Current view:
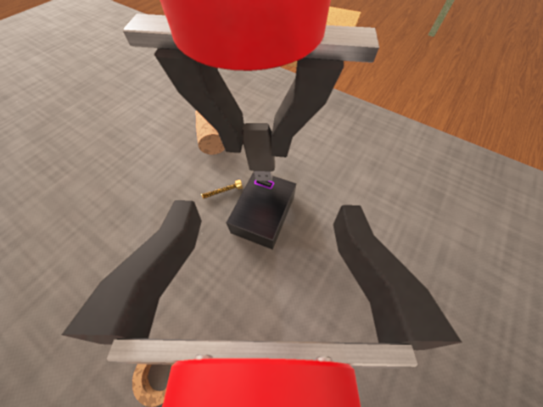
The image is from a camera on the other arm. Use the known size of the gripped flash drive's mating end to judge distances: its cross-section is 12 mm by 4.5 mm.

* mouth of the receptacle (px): (264, 182)
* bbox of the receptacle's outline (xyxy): [255, 177, 273, 188]
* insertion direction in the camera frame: [0.00, 0.48, 0.88]
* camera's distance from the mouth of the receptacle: 16.9 cm
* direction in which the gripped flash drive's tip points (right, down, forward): [0.08, 0.56, 0.83]
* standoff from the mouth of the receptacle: 0.0045 m
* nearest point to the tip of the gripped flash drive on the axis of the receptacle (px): (263, 179)
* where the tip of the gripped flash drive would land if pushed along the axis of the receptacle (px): (264, 182)

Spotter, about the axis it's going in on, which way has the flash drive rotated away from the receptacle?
Counterclockwise

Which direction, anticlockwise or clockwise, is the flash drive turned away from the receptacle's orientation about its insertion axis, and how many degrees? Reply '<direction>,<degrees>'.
anticlockwise,15.0

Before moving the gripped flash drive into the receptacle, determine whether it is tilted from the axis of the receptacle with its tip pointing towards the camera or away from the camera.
towards

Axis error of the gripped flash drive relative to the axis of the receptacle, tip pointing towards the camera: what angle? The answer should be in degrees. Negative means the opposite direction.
5.8

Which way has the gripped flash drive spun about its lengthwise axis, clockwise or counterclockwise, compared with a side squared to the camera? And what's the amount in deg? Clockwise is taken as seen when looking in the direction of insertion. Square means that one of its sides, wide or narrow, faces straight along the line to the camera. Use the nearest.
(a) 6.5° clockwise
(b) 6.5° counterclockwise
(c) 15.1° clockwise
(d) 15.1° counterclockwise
c

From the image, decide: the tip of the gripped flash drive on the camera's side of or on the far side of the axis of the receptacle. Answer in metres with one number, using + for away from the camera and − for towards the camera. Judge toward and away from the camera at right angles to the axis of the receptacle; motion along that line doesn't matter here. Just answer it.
0.0007

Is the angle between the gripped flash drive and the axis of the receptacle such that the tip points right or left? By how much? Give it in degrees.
right, 4.3°
